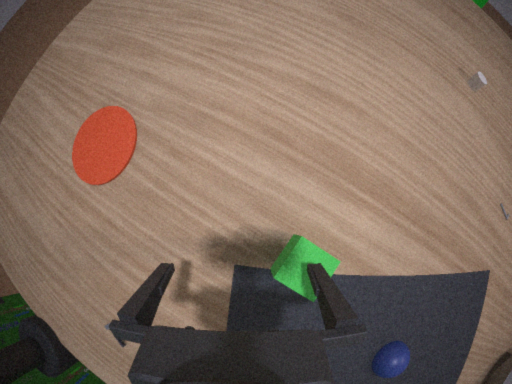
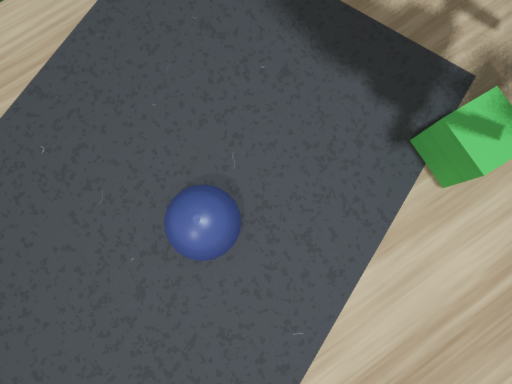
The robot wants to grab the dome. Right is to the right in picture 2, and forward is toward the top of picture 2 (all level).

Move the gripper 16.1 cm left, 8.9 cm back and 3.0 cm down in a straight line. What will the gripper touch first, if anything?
Nothing
